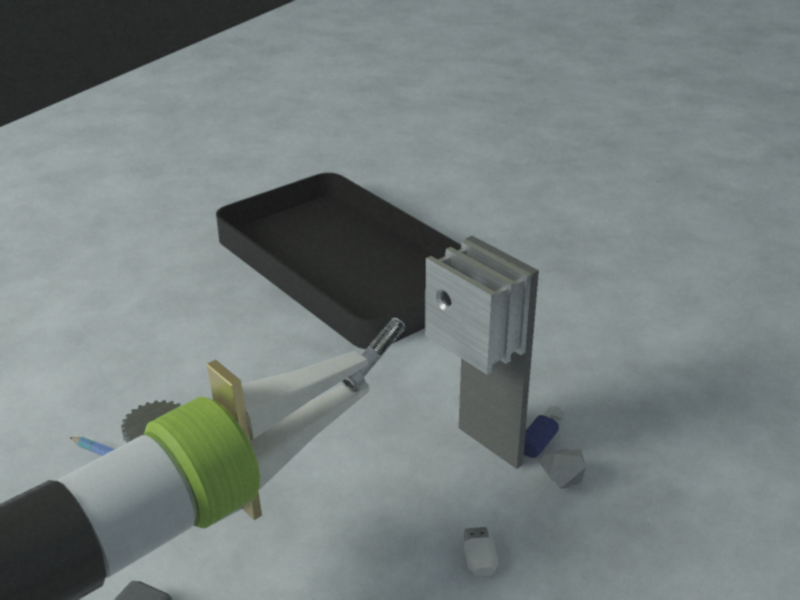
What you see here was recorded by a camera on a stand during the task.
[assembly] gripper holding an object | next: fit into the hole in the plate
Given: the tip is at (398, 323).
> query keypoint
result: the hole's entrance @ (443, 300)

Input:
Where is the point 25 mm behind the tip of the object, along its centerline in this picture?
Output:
(373, 352)

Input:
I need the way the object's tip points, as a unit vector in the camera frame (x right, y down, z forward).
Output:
[0.58, -0.67, 0.47]

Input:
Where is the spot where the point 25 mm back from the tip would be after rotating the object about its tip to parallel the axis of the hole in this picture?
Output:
(366, 339)

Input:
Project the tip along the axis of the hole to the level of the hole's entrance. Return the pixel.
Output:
(447, 298)

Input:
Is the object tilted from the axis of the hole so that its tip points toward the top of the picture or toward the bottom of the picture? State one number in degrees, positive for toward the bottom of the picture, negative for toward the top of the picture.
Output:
-20.6

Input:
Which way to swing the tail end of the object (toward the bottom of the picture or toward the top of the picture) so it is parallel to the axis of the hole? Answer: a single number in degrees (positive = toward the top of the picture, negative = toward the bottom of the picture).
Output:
20.6

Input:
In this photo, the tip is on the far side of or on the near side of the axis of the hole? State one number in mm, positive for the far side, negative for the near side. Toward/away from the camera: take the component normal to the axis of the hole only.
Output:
-4.1

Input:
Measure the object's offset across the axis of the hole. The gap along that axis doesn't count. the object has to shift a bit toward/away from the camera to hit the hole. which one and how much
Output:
away, 4.1 mm

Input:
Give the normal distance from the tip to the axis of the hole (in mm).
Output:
4.1
